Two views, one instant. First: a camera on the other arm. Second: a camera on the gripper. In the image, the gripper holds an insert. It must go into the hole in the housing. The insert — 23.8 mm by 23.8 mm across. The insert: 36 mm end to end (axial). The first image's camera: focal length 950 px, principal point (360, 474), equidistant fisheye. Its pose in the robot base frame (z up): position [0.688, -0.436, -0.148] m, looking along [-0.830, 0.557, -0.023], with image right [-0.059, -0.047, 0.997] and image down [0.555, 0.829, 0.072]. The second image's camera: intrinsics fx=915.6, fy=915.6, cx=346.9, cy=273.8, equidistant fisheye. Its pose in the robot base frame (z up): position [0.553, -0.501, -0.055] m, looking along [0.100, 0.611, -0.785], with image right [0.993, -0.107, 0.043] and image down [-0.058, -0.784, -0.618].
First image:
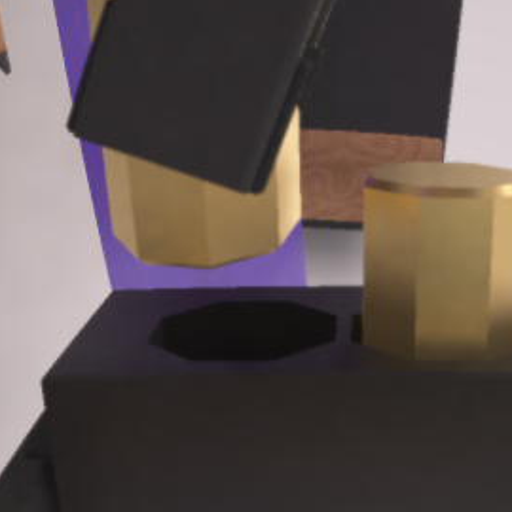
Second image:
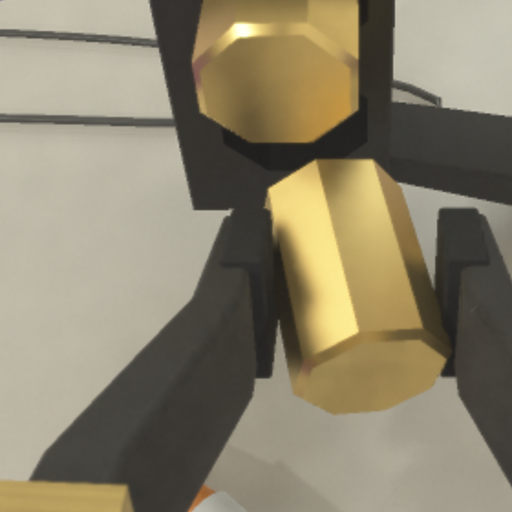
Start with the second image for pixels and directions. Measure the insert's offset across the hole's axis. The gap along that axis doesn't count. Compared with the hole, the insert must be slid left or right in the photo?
Left
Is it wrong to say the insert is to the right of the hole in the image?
No
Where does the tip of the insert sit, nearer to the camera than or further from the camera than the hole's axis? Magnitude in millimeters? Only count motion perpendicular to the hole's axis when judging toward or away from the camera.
3.2 mm further
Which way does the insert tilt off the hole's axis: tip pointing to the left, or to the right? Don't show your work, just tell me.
left
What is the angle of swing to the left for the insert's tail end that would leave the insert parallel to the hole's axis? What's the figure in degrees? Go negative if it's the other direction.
12
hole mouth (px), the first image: (244, 328)
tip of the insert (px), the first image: (207, 232)
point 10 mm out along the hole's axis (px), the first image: (241, 263)
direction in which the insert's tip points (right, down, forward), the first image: [-0.01, 0.77, 0.63]
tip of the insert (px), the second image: (329, 201)
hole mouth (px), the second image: (293, 121)
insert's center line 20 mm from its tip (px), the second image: (352, 293)
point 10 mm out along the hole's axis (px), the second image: (291, 161)
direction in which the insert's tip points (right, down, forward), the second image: [-0.20, -0.80, 0.57]
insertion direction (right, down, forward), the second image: [0.00, -0.82, 0.58]
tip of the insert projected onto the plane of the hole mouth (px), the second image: (330, 135)
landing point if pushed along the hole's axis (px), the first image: (213, 344)
